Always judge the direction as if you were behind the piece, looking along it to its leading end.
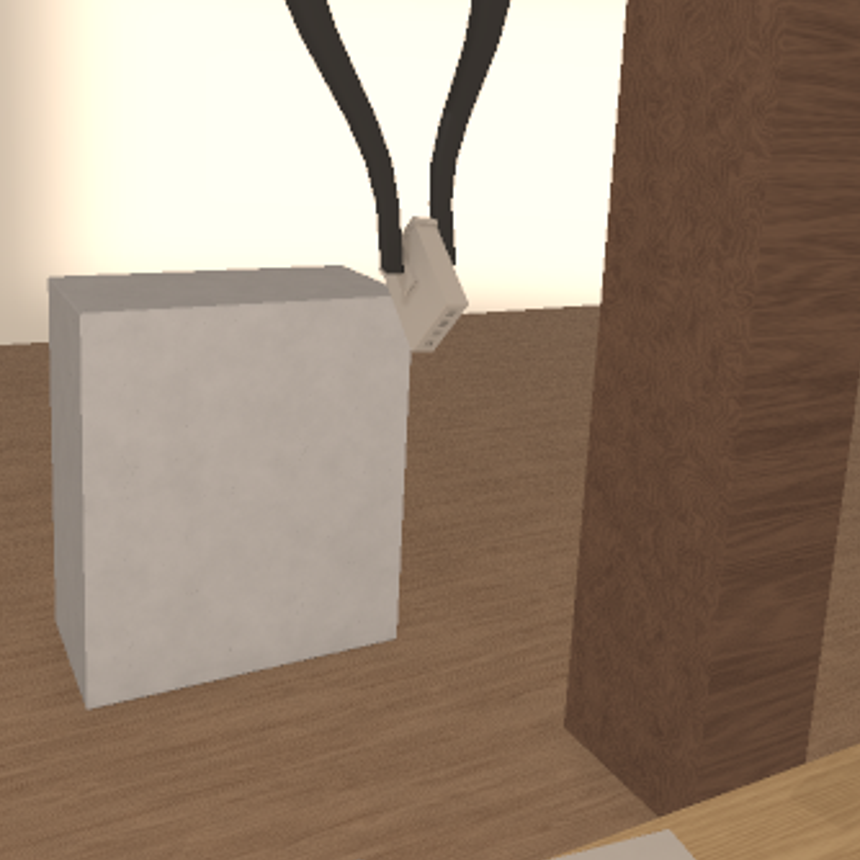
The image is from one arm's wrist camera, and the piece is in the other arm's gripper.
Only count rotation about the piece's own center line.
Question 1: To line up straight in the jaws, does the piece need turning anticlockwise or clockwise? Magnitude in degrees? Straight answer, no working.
Clockwise, 8.1°

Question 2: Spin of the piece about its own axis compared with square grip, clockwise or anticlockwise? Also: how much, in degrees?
Anticlockwise, 8.1°
